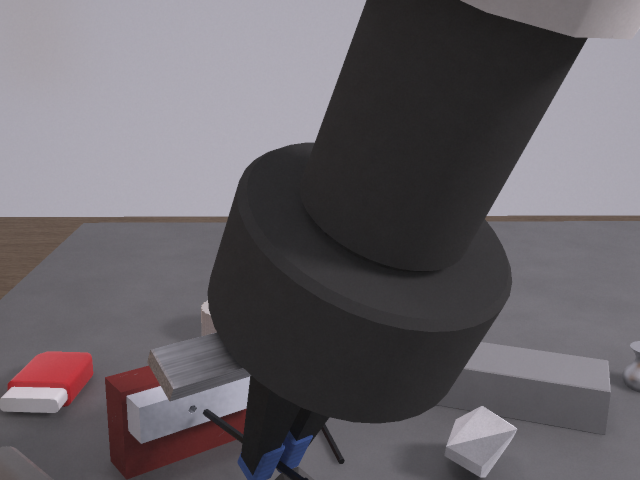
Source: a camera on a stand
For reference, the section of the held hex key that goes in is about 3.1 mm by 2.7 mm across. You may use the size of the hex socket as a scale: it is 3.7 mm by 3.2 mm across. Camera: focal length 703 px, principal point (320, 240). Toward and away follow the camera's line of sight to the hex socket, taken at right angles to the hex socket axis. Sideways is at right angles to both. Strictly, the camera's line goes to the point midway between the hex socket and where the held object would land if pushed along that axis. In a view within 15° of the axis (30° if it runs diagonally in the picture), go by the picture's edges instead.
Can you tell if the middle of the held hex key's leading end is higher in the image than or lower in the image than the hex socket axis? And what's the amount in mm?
2.5 mm higher
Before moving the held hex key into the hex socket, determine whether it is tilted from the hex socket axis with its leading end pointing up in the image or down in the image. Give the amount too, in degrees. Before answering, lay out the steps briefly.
Leading end at (205, 412)
50 mm back along its center line: (276, 463)
If it were straight, that would be at (273, 466)
The difference has a component of 4.6 px up in the image
At about 2.89 px/mm, that's 4.6 / 2.89 = 1.6 mm
Its tail end leans asin(1.6 / 50) = 2° that way, so its leading end points down in the image
Answer: 2 degrees down
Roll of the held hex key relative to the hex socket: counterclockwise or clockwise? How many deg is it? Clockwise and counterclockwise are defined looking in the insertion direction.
Hard to tell from this view: somewhere between 5 degrees clockwise and 35 degrees counterclockwise. A closer look or another angle would help.
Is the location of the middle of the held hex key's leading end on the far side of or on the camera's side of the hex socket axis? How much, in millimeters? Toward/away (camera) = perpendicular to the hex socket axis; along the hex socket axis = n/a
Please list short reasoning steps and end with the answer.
Leading end at (205, 412), hex socket at (192, 409)
Gap along the axis ≈ 5.0 mm
Pushed straight in, it lands at (199, 407)
Its miss has a component of 4.1 px away from the camera
Scale that way ≈ 1.88 px/mm
Offset = 4.1 / 1.88 = 2.2 mm
Answer: 2.2 mm to the far side
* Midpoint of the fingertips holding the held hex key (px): (268, 463)
